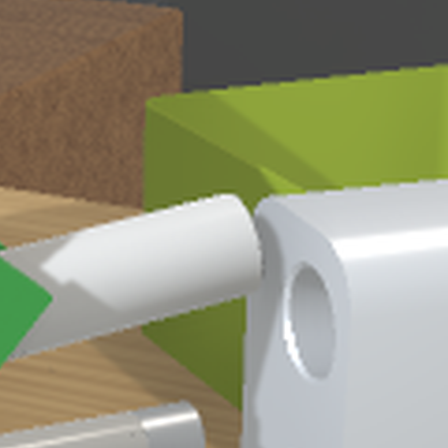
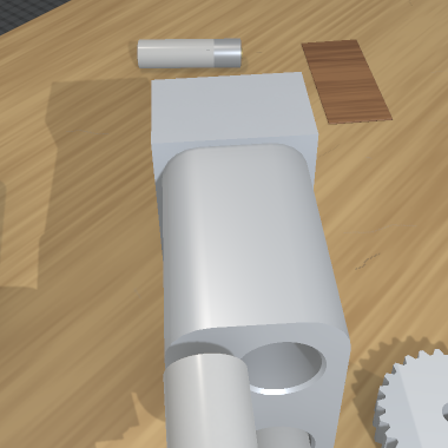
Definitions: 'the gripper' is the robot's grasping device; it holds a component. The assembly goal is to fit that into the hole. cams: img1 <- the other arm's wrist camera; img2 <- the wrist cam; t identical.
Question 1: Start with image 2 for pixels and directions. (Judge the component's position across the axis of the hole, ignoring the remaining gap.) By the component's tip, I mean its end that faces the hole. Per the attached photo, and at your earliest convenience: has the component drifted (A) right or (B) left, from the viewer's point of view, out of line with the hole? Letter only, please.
B
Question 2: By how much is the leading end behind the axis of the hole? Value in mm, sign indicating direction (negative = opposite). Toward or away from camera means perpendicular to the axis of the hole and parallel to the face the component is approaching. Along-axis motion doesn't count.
-10
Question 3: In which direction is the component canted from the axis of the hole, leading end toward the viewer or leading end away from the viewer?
toward
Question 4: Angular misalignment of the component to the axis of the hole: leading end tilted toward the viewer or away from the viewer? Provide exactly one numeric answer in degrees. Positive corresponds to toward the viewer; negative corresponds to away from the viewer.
8
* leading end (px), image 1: [241, 243]
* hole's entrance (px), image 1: [308, 323]
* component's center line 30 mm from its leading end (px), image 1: [83, 285]
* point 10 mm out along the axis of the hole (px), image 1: [255, 330]
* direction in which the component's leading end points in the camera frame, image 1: [0.91, -0.25, 0.34]
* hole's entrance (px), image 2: [280, 369]
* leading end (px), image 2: [205, 371]
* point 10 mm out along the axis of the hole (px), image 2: [286, 408]
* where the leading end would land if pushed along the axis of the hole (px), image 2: [204, 350]
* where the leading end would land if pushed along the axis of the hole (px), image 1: [269, 240]
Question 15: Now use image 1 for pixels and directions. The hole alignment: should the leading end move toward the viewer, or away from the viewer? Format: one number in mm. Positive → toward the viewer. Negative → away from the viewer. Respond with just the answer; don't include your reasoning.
13
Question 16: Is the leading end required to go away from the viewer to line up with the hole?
no
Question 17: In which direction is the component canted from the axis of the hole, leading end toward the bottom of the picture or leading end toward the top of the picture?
up
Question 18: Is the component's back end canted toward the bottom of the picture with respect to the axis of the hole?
yes
